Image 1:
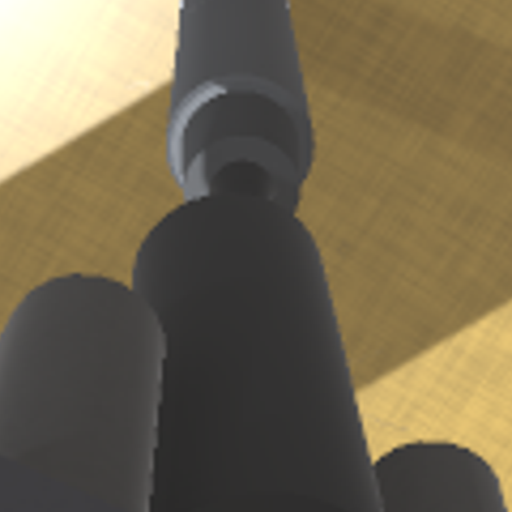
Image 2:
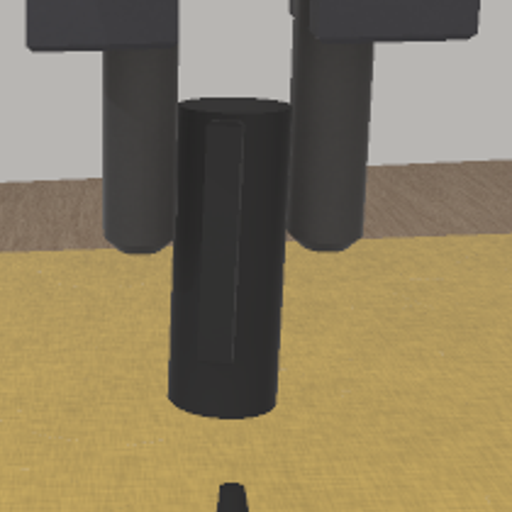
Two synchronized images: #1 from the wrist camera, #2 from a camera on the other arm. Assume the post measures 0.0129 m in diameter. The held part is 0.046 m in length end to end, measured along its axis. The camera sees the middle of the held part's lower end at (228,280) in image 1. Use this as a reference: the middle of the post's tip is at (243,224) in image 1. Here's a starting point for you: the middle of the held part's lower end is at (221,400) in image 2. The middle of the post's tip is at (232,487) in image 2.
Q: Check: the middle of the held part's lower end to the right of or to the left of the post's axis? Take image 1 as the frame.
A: left
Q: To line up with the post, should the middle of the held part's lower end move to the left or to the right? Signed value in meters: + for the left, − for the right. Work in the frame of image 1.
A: -0.002
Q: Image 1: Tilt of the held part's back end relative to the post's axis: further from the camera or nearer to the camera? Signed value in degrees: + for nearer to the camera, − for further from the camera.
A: -3
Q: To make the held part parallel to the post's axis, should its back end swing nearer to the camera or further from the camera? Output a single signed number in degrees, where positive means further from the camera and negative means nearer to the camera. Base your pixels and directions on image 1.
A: -3
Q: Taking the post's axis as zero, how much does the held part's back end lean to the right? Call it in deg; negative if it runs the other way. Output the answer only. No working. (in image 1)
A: 2
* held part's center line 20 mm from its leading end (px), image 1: (240,396)
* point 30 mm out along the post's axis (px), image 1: (249,360)
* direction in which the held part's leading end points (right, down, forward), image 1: [-0.07, -0.34, 0.94]
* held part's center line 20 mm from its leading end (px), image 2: (227,274)
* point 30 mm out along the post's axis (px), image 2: (228,301)
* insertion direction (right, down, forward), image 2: [0.07, 0.97, 0.21]
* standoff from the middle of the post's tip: 0.014 m
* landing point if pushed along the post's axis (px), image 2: (223,488)
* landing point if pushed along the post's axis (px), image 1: (227,222)
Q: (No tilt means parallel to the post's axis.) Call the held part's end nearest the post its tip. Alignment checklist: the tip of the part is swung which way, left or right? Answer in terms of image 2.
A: left
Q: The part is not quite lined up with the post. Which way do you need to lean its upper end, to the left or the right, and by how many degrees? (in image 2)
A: To the left, 4°
